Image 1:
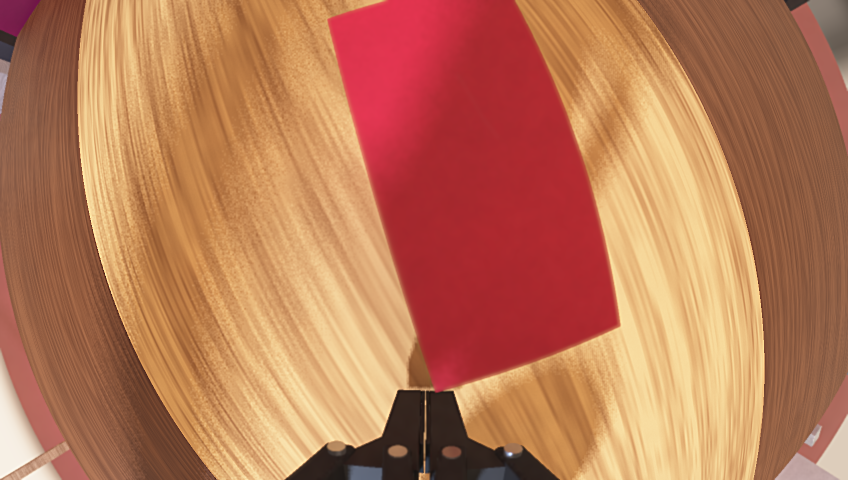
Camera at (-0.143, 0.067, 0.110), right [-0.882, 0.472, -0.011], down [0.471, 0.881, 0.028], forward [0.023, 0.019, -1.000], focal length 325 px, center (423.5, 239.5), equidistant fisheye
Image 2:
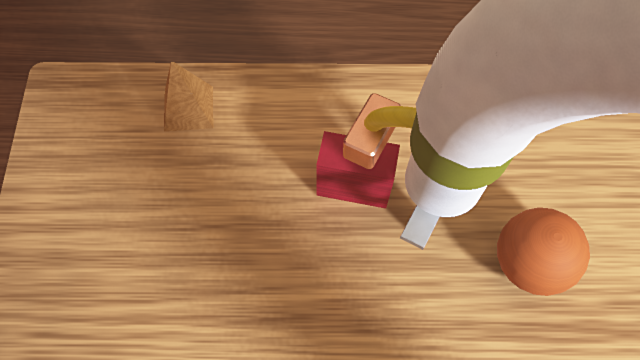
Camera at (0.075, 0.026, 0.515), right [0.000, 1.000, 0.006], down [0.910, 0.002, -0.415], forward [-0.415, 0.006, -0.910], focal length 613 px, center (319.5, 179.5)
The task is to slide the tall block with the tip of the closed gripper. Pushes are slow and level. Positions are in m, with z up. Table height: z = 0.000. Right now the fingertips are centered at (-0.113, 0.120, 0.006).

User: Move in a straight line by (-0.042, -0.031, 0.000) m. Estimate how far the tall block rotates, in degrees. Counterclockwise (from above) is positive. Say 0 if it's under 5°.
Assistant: 10

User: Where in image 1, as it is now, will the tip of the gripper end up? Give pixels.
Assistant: (493, 274)
